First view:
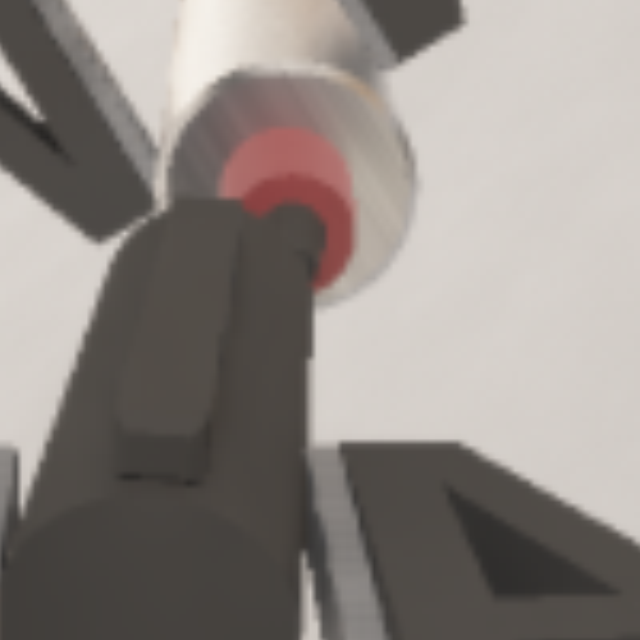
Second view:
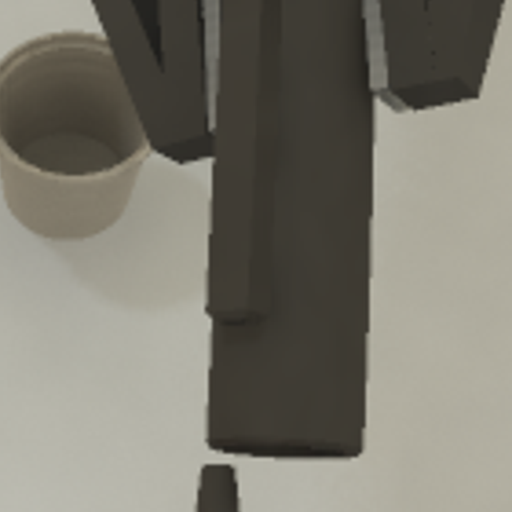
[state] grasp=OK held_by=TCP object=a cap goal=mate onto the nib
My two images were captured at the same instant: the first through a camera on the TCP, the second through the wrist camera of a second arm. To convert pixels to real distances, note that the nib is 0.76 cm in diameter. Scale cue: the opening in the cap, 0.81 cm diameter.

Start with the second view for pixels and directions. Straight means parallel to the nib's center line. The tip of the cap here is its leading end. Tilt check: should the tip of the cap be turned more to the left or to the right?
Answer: right
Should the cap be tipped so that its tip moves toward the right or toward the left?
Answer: Its tip should move toward the right.
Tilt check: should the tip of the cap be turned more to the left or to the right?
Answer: right
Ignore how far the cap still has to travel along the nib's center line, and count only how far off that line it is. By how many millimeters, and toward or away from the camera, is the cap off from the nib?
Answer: 1.0 mm toward the camera.
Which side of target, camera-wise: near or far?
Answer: Near.
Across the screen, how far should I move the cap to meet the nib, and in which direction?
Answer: 4.4 mm to the left
